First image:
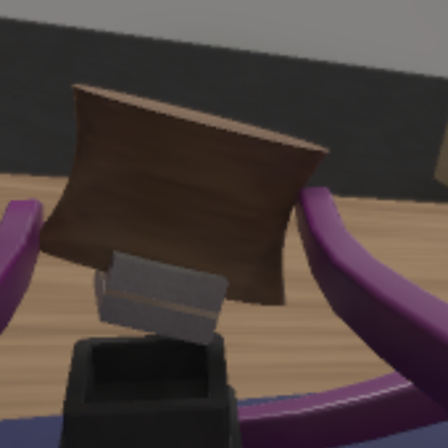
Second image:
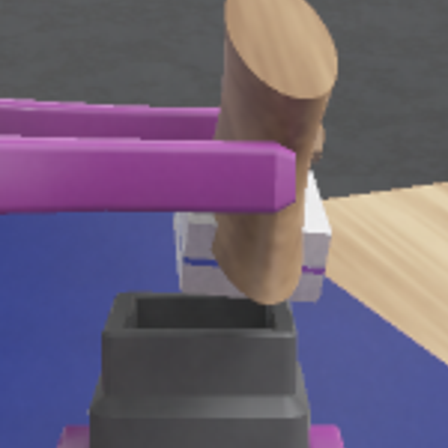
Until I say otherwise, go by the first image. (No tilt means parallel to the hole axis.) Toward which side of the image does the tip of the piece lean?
Left
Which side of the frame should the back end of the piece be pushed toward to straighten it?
Left
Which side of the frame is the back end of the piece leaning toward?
Right
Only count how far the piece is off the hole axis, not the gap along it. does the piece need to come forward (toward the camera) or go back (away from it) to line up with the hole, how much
forward, 4.8 mm
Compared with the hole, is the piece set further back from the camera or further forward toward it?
Further back
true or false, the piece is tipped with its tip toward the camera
true
